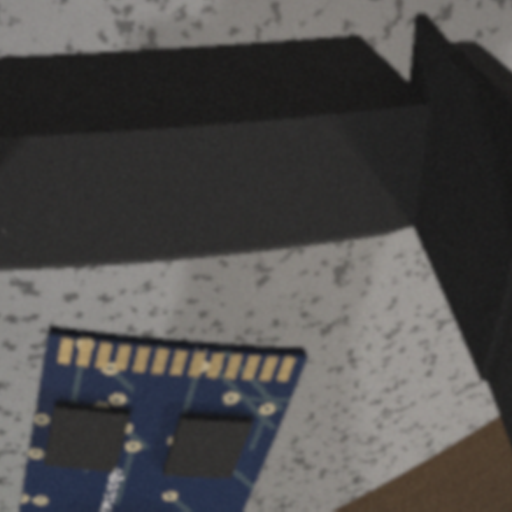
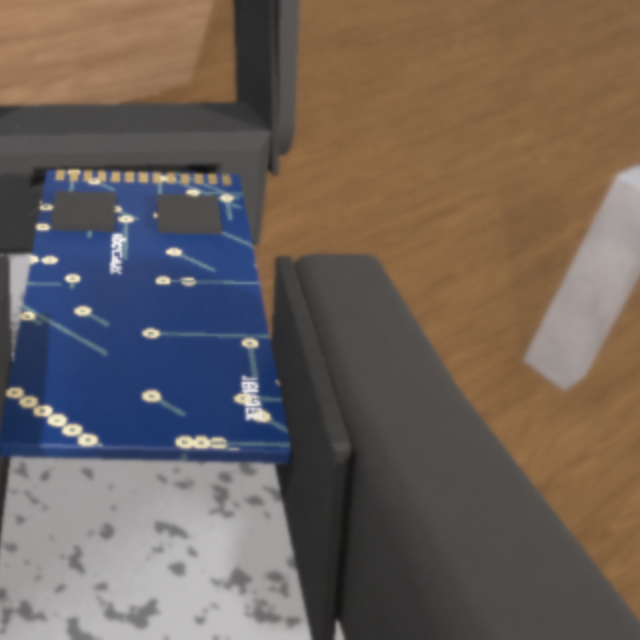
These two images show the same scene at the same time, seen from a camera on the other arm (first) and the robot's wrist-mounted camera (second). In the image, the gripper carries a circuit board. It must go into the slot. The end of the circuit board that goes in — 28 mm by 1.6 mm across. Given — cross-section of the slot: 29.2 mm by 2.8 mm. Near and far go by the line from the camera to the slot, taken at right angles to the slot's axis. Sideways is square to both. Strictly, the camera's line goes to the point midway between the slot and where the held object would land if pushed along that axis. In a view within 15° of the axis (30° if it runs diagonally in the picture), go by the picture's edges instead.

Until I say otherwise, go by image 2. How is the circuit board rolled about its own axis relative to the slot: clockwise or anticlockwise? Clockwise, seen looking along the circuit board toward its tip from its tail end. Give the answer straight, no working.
anticlockwise

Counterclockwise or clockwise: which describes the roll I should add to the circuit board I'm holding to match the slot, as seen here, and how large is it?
Clockwise, 2°.
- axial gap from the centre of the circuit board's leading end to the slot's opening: 10.8 mm

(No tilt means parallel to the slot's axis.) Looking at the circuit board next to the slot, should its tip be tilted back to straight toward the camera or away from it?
Its tip should be tilted back toward the camera.

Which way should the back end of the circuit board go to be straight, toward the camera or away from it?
Away from the camera, by 6°.

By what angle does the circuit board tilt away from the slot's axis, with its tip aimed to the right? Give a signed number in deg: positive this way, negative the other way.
11

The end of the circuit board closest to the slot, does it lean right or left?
It leans right.
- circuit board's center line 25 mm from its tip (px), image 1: (139, 486)
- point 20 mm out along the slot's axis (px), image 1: (178, 375)

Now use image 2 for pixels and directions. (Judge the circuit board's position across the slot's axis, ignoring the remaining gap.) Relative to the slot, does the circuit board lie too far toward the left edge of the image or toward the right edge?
It lies too far toward the right edge.

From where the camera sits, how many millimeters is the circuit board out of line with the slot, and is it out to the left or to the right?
2.1 mm, to the right
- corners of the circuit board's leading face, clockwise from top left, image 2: (47, 169), (239, 174), (238, 184), (47, 179)
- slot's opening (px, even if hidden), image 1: (176, 237)
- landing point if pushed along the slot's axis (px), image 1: (181, 263)
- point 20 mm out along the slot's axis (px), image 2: (156, 232)

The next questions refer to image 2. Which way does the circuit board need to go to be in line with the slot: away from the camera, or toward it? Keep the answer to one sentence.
It needs to go away from the camera.
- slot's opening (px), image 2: (127, 176)
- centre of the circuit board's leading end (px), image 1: (182, 343)
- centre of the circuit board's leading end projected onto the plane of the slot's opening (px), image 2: (128, 149)
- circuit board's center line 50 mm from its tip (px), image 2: (143, 358)
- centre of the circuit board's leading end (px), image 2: (143, 176)

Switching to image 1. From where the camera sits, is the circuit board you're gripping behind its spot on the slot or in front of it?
In front

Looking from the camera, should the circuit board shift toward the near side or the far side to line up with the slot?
Far side

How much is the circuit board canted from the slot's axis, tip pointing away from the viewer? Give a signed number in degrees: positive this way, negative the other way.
1

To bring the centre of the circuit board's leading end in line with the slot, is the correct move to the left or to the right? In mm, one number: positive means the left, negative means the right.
0.4
